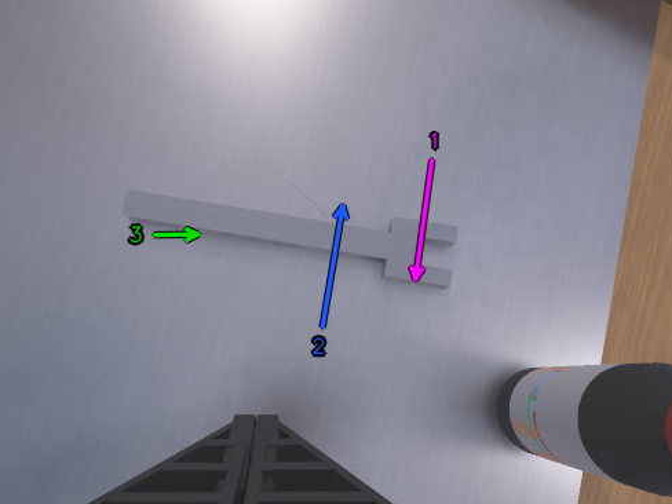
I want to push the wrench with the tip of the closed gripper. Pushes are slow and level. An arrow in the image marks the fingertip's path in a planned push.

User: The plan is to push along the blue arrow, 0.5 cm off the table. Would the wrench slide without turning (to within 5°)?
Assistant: No
